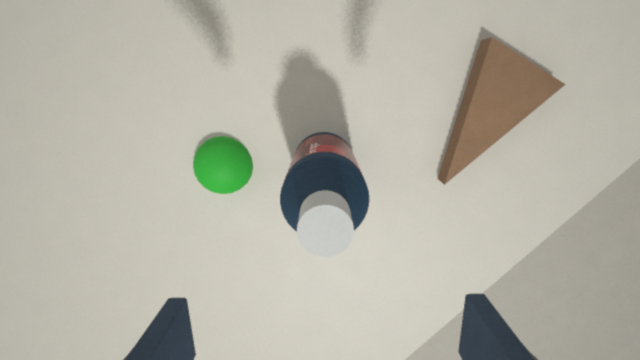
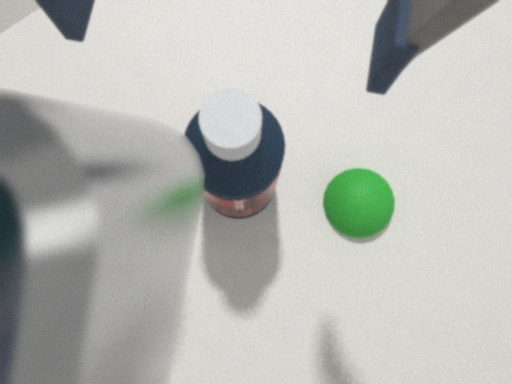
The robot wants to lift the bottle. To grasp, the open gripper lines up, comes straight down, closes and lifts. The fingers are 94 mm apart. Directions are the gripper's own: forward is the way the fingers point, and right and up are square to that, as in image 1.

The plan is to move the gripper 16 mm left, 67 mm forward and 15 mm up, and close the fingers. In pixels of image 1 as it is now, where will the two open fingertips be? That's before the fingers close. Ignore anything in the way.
(206, 214) and (381, 211)

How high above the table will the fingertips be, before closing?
129 mm

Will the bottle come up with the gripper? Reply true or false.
true

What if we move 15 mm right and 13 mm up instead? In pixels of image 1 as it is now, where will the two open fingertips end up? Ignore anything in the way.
(232, 295) and (510, 292)

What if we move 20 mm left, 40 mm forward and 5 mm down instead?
(184, 274) and (382, 271)
